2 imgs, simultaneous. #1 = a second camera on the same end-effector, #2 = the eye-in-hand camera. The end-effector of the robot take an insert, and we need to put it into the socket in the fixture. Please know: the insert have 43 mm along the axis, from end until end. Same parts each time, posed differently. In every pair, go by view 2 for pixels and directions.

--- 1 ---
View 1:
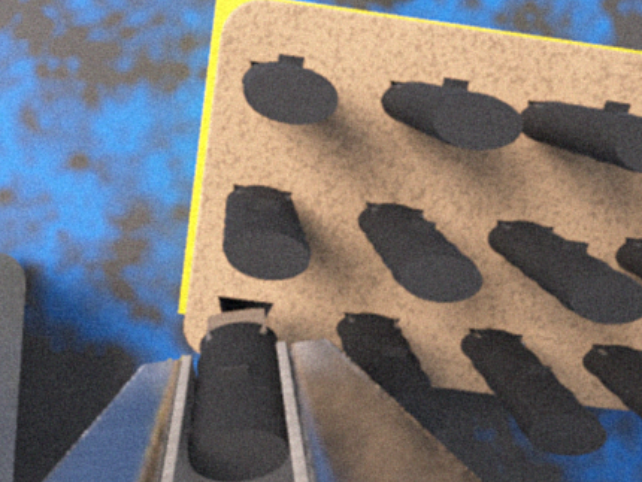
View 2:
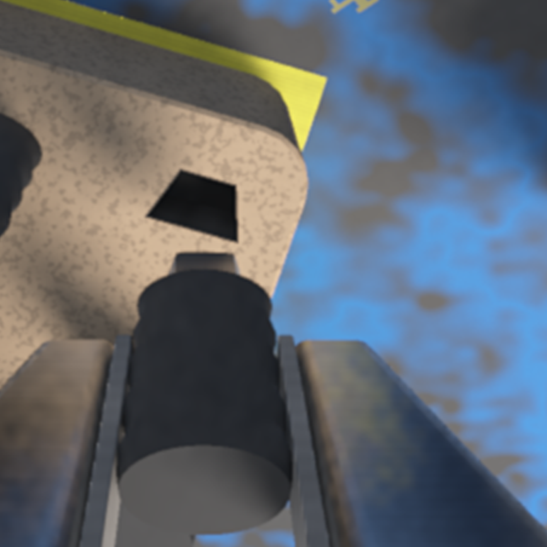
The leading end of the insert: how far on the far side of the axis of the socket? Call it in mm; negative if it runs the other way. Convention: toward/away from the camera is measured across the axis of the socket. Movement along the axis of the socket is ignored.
4

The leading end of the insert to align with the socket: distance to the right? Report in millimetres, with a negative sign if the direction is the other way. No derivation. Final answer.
-1

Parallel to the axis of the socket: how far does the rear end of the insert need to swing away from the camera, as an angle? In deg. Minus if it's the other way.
0
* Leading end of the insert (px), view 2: (204, 268)
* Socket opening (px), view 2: (200, 203)
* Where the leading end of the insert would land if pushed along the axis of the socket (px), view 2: (204, 232)

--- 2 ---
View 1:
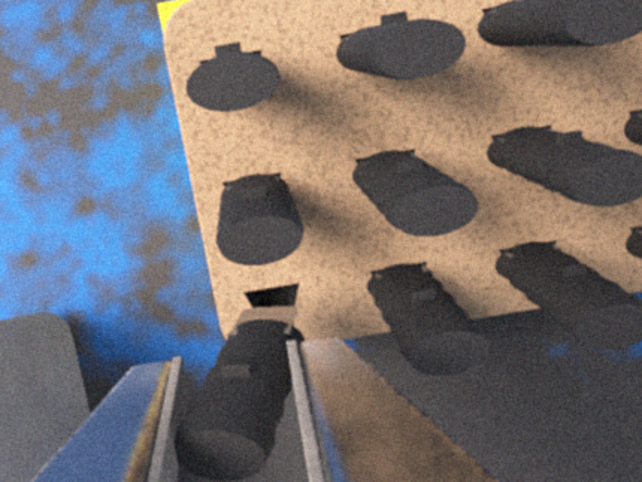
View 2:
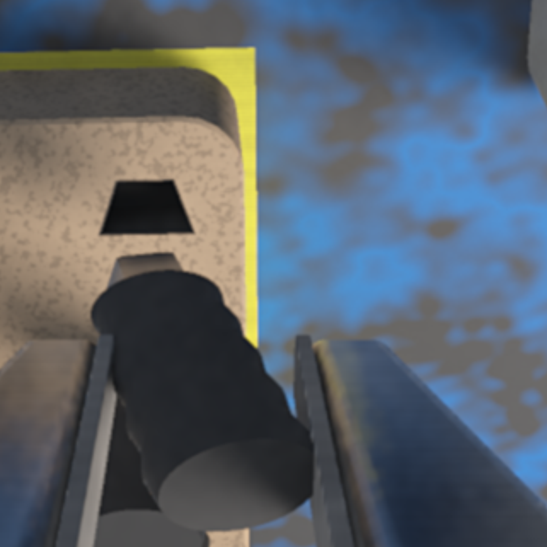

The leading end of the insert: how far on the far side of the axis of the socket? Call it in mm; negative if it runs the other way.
3

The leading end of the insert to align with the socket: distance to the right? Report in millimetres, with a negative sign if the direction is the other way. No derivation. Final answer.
0

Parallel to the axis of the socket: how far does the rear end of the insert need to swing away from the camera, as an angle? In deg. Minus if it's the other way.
2
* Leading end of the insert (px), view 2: (140, 270)
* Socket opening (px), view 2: (145, 207)
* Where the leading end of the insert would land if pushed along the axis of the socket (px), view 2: (146, 228)
